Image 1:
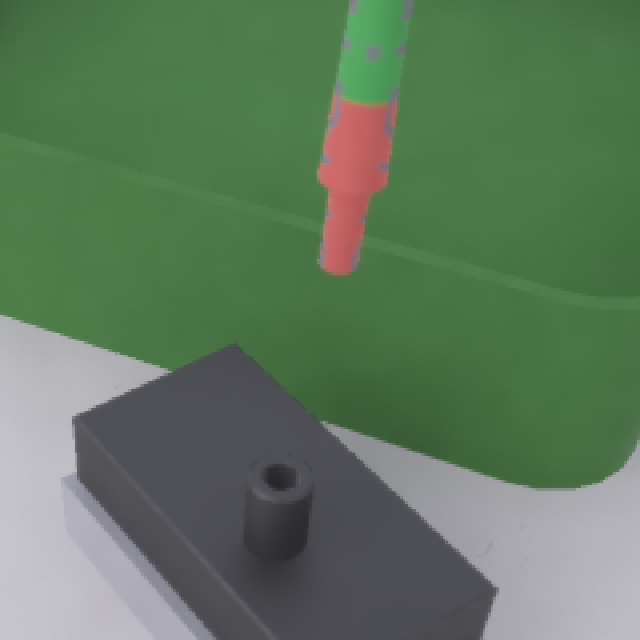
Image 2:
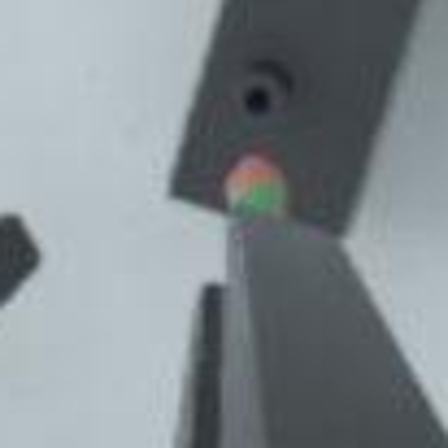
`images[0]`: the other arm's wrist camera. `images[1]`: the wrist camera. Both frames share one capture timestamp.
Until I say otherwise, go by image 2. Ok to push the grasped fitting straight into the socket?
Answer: No. Tilt the grasped fitting's back end 8° left and 3° down in the image, pivoting on its tip. Shift the grasped fitting 0.0031 m left and 0.0022 m up in the image. Then guide it straight in.
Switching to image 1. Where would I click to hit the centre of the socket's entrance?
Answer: (281, 475)
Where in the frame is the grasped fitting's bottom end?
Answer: (337, 264)
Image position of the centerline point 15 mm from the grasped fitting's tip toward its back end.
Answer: (363, 112)
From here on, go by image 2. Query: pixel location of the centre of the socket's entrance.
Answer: (257, 102)
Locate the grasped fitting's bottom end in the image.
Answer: (254, 172)
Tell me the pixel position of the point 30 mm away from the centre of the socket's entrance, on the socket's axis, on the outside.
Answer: (227, 156)
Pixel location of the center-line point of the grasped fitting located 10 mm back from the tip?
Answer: (256, 191)
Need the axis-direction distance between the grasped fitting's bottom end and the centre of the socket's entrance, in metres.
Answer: 0.0290
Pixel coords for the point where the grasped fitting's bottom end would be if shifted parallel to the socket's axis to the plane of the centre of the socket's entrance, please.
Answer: (279, 117)
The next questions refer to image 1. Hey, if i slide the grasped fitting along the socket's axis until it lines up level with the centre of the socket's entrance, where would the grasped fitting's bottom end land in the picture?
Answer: (311, 469)
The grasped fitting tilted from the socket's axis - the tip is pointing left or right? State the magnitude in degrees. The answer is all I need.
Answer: 2° left
